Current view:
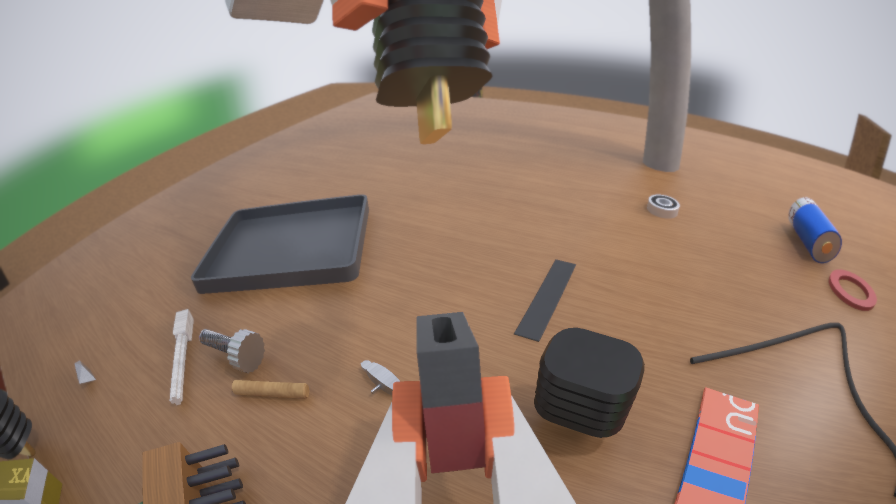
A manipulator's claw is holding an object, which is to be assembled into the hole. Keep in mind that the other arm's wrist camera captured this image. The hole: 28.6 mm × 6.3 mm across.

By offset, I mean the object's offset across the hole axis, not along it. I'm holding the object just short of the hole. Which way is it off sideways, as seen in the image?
Right.
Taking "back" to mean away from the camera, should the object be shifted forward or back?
forward
